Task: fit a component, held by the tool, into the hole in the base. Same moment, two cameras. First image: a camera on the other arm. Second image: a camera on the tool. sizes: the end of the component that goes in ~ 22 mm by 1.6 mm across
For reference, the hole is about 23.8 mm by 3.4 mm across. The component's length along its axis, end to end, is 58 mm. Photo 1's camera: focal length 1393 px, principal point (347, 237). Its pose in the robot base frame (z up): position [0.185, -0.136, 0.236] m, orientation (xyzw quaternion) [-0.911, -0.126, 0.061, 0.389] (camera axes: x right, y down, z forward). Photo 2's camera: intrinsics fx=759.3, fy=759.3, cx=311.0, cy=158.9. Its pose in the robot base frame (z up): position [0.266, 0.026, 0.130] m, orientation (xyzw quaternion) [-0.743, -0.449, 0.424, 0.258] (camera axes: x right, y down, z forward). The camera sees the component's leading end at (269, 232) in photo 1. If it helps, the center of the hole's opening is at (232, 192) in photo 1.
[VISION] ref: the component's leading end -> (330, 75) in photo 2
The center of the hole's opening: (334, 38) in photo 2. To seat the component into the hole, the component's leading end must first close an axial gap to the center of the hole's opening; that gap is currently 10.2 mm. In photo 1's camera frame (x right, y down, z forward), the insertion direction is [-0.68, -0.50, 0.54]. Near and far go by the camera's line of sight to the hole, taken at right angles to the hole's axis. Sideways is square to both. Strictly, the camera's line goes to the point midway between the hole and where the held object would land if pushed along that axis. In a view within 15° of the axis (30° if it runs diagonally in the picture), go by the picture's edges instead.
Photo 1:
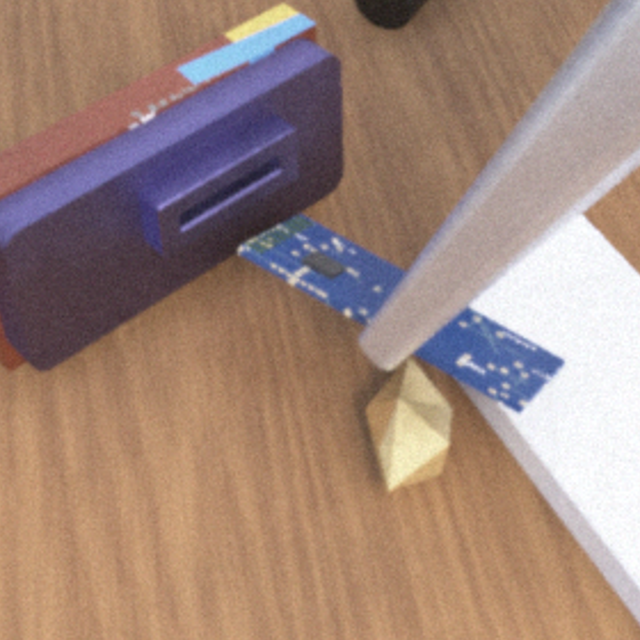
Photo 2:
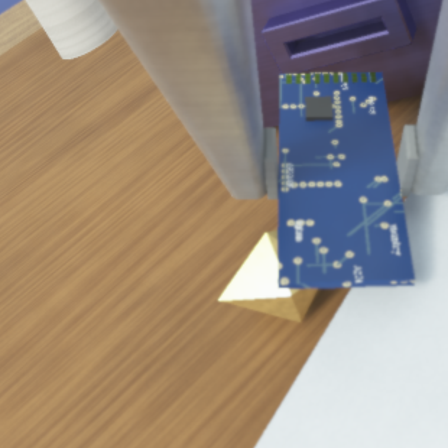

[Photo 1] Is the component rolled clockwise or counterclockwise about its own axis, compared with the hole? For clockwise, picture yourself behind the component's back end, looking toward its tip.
Clockwise
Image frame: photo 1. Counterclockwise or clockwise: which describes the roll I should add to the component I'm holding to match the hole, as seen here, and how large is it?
Counterclockwise, 24°.
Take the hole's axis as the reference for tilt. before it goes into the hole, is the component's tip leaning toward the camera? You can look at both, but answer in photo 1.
yes
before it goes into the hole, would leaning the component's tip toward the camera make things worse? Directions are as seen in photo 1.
yes
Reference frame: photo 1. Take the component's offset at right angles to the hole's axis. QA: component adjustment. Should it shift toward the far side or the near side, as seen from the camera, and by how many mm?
Near side, 3 mm
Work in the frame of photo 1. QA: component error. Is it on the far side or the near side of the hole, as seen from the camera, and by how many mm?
Far side, 3 mm
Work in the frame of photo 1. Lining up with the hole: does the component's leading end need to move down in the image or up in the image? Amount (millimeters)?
Up, 2 mm
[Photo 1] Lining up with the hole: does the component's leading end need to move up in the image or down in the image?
Up
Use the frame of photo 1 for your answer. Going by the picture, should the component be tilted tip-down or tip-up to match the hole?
tip-up
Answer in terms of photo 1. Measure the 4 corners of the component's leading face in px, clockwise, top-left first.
(239, 245), (300, 213), (297, 220), (237, 252)
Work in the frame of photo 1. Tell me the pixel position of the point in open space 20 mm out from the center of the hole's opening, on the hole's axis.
(303, 245)
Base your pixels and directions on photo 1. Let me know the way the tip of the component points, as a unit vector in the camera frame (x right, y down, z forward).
[-0.83, -0.46, 0.31]
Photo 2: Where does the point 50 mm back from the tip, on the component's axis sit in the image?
(343, 247)
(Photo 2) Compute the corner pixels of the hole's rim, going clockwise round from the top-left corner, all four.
(285, 44), (380, 18), (386, 31), (291, 56)
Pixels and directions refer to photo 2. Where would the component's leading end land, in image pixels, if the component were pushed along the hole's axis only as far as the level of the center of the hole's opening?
(341, 51)
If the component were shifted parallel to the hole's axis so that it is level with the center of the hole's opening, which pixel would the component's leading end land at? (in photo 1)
(234, 205)
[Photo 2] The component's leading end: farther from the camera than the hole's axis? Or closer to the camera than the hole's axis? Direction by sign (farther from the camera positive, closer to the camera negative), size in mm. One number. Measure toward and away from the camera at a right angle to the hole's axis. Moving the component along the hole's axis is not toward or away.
+2
